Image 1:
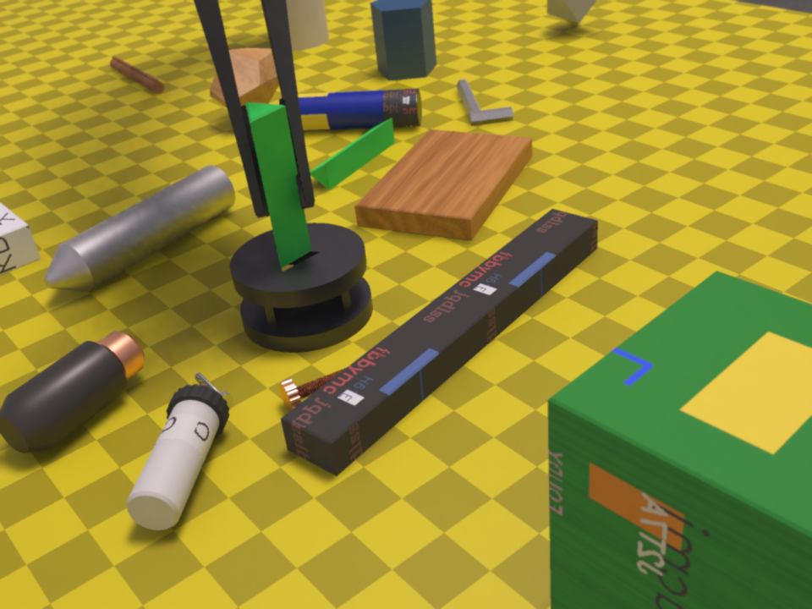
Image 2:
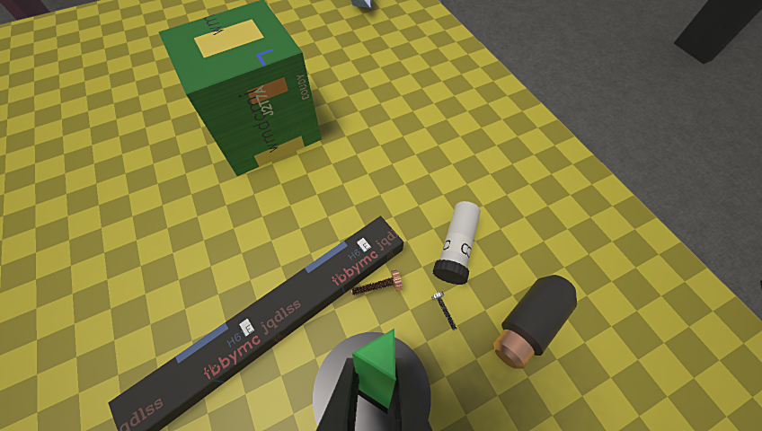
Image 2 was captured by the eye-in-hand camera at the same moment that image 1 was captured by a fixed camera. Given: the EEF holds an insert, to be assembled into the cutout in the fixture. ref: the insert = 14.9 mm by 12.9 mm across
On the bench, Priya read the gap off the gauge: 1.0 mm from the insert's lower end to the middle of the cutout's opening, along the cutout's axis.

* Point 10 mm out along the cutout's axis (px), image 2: [375, 389]
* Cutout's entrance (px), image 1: [293, 257]
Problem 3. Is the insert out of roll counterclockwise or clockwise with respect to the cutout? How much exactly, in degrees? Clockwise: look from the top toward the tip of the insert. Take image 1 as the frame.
0°
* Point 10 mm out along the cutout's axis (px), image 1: [289, 234]
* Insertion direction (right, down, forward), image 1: [0.10, 0.83, 0.54]
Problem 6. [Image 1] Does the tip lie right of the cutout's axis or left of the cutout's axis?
Left
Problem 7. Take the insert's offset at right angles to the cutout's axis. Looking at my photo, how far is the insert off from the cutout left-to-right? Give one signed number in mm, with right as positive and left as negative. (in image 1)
-1.2 mm
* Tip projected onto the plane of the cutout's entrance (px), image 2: [378, 389]
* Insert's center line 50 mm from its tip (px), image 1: [266, 142]
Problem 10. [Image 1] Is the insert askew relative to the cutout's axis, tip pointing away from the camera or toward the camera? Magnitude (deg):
Away, 7°
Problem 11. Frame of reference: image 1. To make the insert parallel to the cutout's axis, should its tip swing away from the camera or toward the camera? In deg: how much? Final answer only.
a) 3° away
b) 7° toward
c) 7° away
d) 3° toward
b
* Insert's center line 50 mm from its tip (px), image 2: [380, 362]
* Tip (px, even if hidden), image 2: [378, 389]
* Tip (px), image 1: [289, 256]
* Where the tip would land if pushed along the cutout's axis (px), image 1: [290, 258]
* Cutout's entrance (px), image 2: [375, 390]
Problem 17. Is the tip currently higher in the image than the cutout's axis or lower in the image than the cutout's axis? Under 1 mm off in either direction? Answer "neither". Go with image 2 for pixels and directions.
neither
